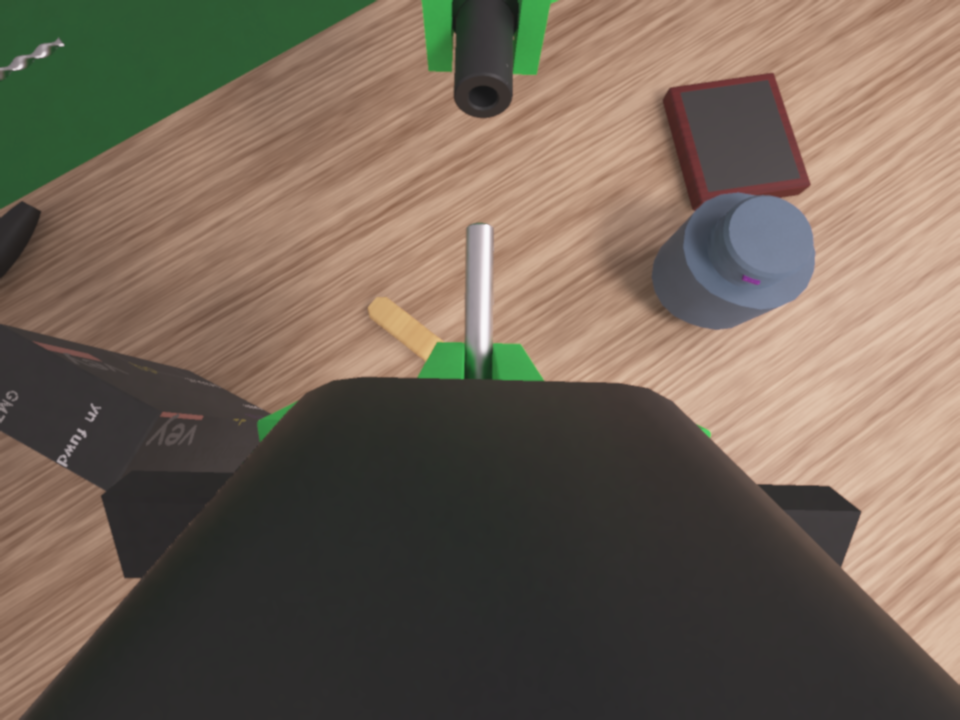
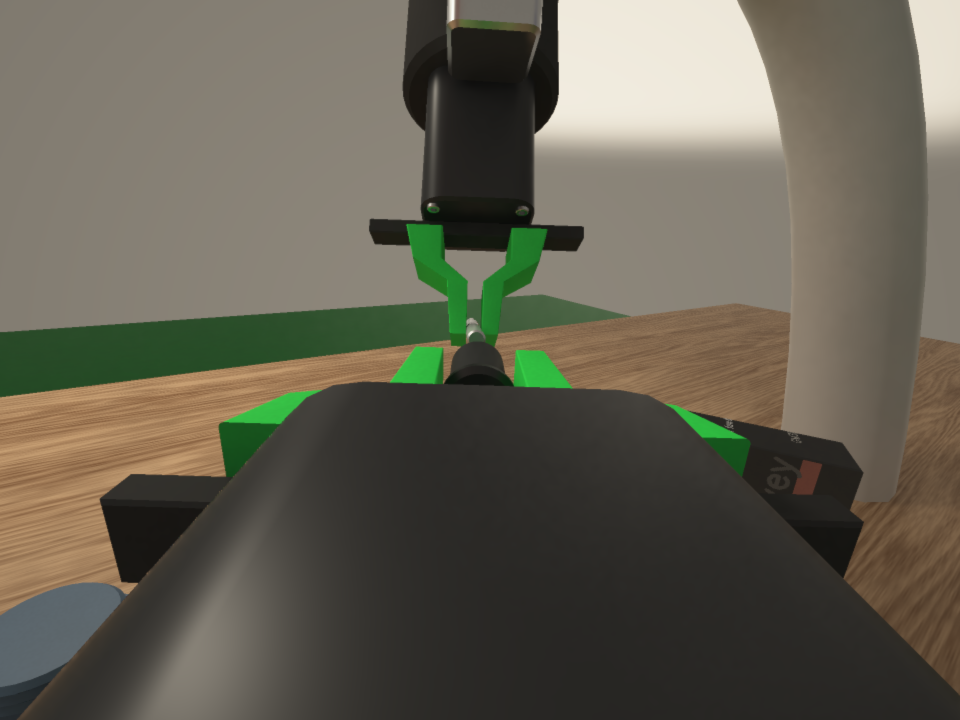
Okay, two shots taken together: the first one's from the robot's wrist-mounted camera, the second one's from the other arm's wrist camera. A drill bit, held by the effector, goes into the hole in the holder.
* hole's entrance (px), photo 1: (483, 98)
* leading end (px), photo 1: (479, 226)
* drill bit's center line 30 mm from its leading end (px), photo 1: (478, 367)
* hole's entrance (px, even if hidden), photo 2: (477, 365)
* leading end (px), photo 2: (476, 339)
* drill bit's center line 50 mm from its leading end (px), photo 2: (472, 328)
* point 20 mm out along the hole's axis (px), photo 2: (476, 343)
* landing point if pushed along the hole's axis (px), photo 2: (477, 372)
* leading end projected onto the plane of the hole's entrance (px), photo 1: (482, 104)
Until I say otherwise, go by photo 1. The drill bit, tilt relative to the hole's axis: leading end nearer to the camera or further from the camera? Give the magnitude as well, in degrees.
nearer, 10.6°
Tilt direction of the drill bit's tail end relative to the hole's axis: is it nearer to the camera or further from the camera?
further
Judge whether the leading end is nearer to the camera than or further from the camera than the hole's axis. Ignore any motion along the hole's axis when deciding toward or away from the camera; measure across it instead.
further
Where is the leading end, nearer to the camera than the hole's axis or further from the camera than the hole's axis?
further
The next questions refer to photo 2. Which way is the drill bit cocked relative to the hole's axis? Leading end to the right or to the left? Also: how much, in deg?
right, 1.7°
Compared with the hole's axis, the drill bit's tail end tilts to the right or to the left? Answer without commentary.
left
